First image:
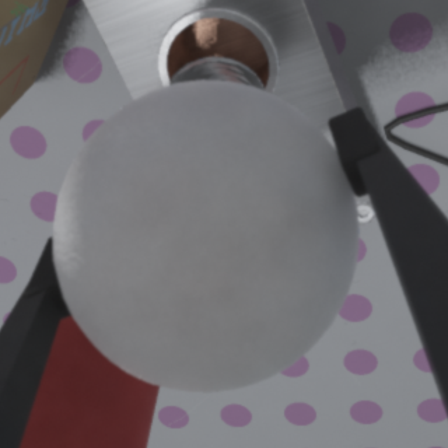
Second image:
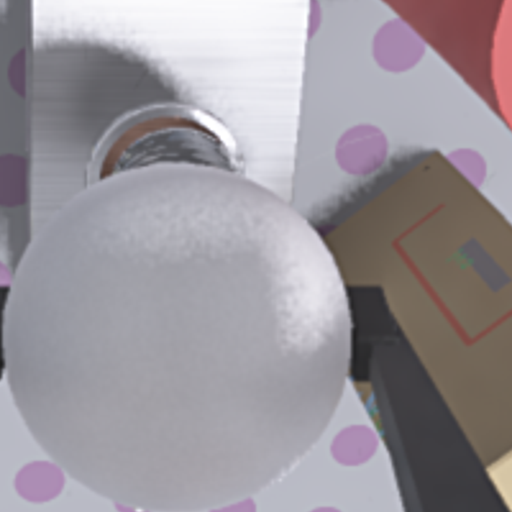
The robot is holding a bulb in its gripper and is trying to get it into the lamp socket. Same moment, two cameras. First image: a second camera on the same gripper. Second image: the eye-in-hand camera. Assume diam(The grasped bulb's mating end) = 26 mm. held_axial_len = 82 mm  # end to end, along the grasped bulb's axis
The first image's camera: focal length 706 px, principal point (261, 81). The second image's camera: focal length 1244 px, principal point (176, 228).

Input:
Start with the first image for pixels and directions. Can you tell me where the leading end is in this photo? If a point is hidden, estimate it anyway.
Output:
(216, 104)
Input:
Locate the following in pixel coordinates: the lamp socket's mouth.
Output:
(217, 67)
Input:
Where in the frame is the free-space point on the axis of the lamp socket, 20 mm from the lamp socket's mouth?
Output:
(205, 100)
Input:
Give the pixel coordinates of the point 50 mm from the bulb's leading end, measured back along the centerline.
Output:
(209, 209)
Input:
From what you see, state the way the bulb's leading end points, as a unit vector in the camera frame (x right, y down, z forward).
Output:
[-0.04, -0.34, 0.94]
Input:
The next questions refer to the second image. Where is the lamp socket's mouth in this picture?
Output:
(167, 181)
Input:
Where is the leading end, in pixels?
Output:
(176, 189)
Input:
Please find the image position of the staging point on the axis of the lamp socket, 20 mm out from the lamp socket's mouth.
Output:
(181, 220)
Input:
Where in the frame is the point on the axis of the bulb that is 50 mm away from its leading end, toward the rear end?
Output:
(176, 314)
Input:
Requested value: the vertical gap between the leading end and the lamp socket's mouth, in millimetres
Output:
14.6 mm
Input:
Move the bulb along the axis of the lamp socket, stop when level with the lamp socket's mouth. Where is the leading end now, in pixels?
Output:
(166, 162)
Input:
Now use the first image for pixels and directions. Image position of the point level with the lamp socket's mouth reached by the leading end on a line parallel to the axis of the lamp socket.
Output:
(224, 80)
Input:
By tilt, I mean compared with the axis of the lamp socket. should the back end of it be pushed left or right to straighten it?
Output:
left
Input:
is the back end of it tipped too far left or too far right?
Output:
right
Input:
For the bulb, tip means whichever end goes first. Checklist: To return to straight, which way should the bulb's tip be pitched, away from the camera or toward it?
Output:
The tip should be pitched 6° toward the camera.
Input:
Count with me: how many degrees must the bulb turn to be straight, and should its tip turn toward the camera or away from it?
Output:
6 degrees, toward the camera.
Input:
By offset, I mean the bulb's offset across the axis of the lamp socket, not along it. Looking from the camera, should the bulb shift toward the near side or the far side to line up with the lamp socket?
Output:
Near side
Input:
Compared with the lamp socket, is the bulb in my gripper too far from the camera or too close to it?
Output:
It's too far from the camera.
